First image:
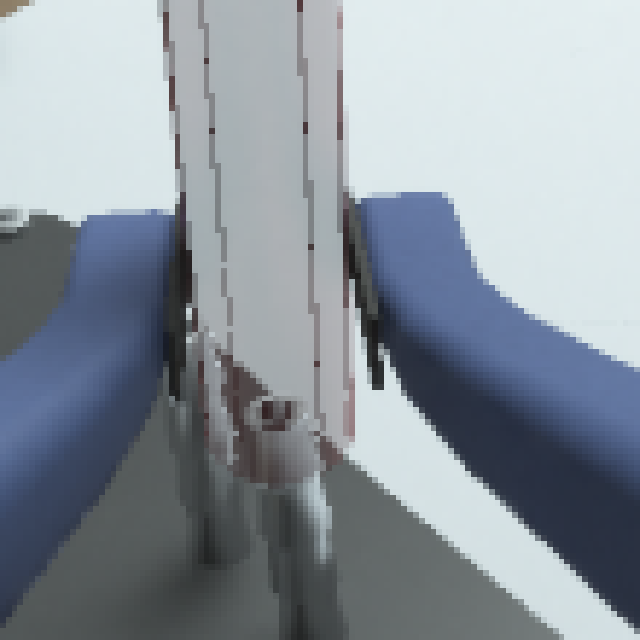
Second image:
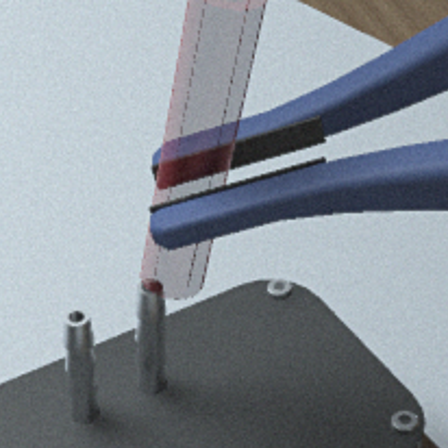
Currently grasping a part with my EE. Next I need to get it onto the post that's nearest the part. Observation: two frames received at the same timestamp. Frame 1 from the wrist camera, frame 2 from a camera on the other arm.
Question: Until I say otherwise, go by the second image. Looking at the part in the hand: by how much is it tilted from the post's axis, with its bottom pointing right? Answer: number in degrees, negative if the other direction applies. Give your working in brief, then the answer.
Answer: Bottom at (171, 280)
30 mm back along its center line: (207, 101)
If it were straight, that would be at (170, 108)
The difference has a component of 36.7 px right
At about 7.28 px/mm, that's 36.7 / 7.28 = 5.0 mm
Its top leans asin(5.0 / 30) = 10° that way, so its bottom points left
So: -10
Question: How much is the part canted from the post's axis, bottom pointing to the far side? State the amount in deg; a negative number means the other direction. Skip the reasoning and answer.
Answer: -4
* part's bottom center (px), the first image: (280, 430)
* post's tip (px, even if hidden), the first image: (276, 411)
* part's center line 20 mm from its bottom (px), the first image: (264, 207)
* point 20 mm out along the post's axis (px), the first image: (235, 163)
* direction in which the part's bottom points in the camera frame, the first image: [-0.01, 0.71, 0.71]
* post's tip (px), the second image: (149, 287)
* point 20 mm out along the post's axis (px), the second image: (147, 179)
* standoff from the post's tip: 1.0 mm
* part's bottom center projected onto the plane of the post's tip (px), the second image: (171, 285)
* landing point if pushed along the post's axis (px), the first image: (282, 442)
